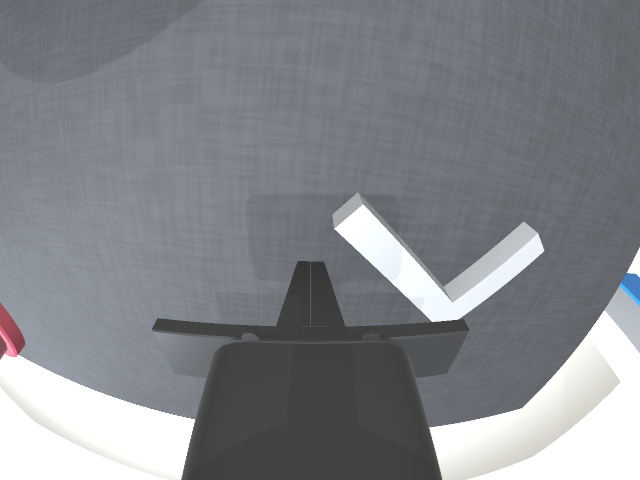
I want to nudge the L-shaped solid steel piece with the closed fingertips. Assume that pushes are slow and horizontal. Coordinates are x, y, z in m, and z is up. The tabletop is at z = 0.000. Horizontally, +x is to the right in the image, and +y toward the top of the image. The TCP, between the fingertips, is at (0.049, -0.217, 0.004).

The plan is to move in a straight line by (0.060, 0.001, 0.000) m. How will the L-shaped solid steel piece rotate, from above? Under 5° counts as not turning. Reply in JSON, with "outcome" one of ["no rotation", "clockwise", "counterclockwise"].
{"outcome": "clockwise"}

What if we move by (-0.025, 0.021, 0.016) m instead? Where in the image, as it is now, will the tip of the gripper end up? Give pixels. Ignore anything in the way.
(240, 247)

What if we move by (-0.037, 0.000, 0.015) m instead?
(221, 290)
